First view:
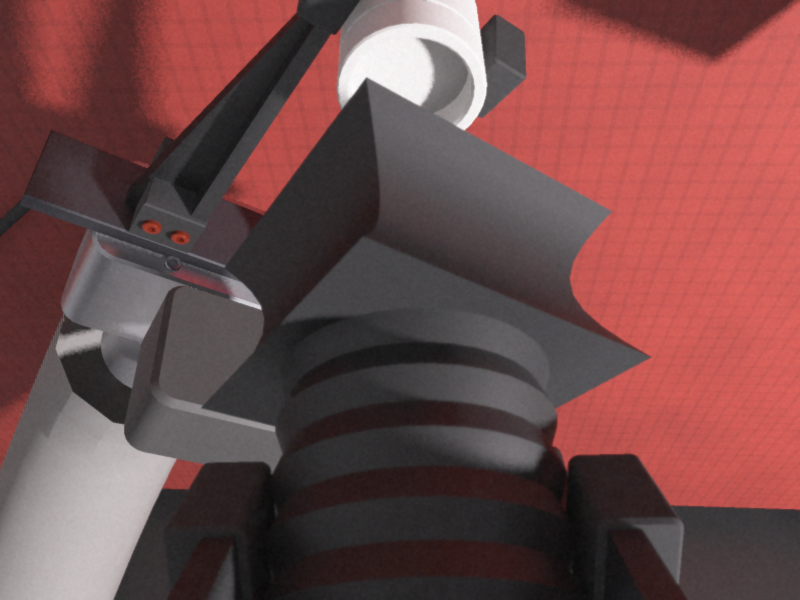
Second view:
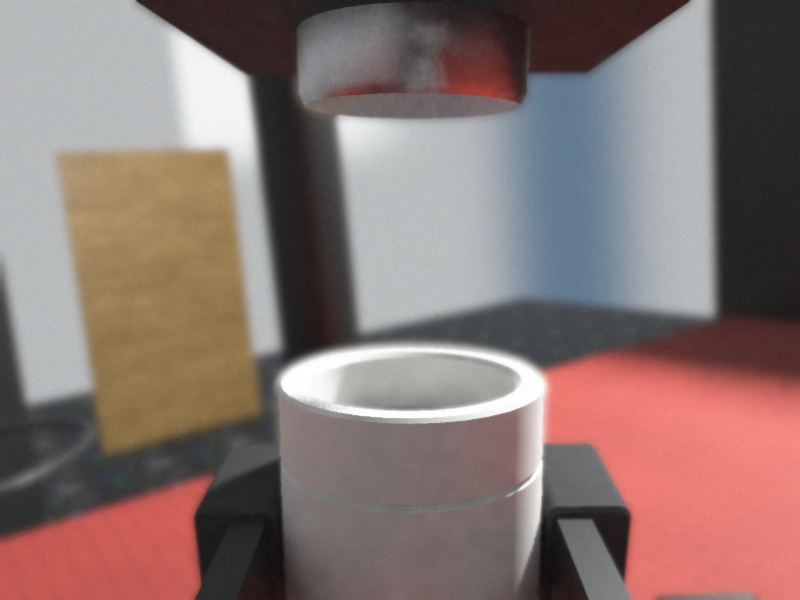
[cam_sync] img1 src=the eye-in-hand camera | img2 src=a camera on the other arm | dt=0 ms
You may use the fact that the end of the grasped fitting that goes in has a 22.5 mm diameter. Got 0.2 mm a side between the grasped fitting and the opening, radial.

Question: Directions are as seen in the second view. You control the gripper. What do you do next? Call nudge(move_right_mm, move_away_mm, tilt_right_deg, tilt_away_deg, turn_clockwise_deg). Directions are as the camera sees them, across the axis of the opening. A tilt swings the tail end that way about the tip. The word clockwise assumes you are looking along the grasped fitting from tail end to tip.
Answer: nudge(-0.4, 2.4, -1, 0, 0)
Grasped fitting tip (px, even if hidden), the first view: (408, 209)
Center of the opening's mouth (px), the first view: (411, 93)
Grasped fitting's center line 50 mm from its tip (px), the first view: (418, 499)
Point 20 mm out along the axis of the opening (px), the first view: (413, 166)
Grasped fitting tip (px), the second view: (412, 108)
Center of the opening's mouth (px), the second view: (410, 376)
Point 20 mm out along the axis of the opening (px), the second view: (409, 190)
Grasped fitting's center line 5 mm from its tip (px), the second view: (412, 56)
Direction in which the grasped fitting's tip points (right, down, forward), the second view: [0.00, 0.99, 0.16]
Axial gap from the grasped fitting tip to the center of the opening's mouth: 28 mm
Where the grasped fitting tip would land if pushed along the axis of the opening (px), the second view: (414, 382)
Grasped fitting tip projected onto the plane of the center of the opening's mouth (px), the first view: (406, 102)

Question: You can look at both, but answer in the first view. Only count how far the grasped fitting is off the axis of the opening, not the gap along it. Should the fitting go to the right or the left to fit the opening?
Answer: It should go to the right.

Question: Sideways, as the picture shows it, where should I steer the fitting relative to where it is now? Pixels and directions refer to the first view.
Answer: Further right

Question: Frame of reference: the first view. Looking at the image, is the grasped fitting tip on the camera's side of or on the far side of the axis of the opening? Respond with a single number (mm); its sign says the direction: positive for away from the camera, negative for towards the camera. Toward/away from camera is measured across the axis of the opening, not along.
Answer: 2

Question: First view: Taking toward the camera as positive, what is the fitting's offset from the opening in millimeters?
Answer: -2 mm
